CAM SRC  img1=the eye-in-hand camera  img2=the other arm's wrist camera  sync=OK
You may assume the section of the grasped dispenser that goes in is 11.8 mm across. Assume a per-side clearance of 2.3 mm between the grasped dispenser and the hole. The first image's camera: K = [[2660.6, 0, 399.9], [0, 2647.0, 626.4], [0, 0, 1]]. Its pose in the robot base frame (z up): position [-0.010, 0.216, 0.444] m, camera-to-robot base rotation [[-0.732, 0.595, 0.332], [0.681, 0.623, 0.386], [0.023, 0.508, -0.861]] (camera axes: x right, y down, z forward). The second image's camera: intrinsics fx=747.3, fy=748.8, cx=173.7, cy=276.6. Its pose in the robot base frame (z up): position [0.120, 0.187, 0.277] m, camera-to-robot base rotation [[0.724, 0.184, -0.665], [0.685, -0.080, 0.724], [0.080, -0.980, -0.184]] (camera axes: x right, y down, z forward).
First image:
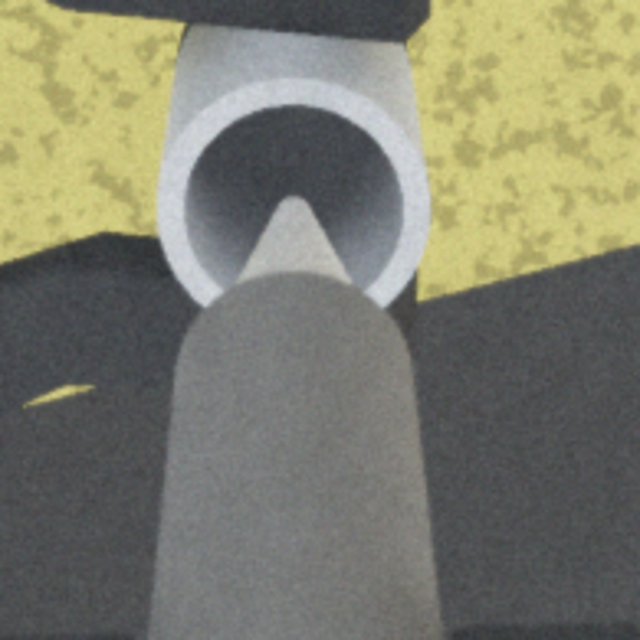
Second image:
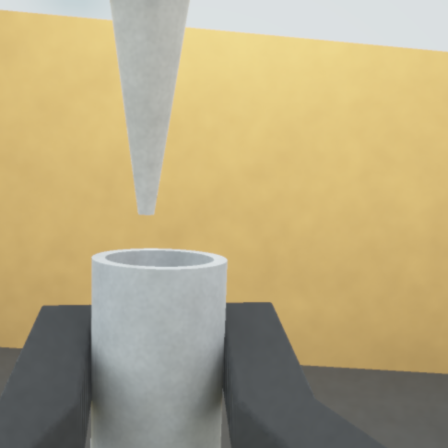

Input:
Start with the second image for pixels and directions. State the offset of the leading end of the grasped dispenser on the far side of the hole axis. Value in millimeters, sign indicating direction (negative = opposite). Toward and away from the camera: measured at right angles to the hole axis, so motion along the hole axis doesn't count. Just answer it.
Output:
-0.1
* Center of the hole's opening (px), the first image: (293, 212)
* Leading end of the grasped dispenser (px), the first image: (293, 212)
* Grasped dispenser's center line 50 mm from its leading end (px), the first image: (295, 501)
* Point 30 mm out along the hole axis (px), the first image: (294, 360)
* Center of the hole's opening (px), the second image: (159, 258)
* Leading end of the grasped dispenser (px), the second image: (146, 214)
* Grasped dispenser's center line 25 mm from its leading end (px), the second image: (149, 38)
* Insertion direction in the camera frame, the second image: [-0.02, 0.98, 0.17]
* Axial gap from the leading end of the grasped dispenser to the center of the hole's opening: 6.5 mm
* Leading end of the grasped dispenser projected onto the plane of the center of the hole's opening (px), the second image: (145, 257)
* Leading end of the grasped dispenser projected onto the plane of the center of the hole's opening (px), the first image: (293, 184)
